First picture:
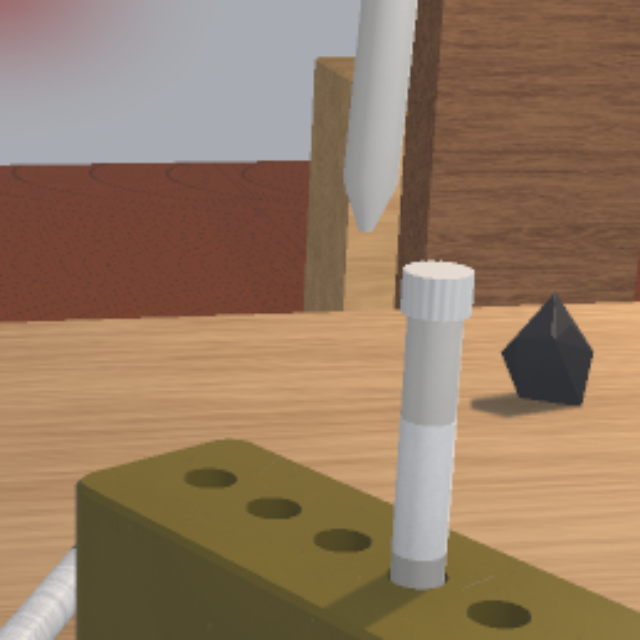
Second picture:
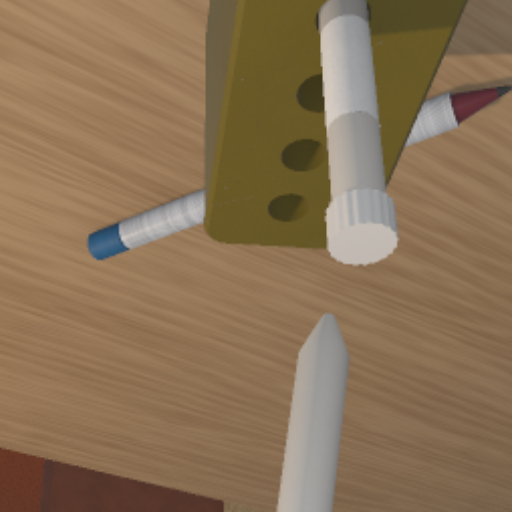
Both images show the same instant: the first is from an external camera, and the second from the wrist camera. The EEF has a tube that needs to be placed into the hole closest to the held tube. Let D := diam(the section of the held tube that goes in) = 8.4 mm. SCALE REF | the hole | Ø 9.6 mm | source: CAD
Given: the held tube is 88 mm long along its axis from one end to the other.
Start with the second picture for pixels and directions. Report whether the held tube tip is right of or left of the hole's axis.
Left

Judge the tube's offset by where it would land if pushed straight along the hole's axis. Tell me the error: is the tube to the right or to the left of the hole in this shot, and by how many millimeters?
To the left, 1 millimeter

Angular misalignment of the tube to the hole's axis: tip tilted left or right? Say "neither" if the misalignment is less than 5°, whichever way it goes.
Right

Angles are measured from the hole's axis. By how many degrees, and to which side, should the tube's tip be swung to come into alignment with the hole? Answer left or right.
9 degrees, left

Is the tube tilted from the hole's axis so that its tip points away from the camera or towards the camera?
Towards

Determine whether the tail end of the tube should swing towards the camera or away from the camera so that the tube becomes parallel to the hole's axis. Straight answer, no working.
Towards
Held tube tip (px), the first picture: x=365, y=231
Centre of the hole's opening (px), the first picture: x=342, y=540
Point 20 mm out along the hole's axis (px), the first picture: x=348, y=424
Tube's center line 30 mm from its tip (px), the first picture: x=386, y=30
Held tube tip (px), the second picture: x=328, y=316
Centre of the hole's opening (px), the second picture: x=321, y=93
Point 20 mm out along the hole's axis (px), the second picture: x=327, y=173
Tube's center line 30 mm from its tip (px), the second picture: x=307, y=484
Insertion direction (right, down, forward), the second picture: [0.03, -0.91, 0.41]
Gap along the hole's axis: 51 mm
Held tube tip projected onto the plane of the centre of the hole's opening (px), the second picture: x=314, y=93
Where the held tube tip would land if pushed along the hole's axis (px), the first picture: x=348, y=538
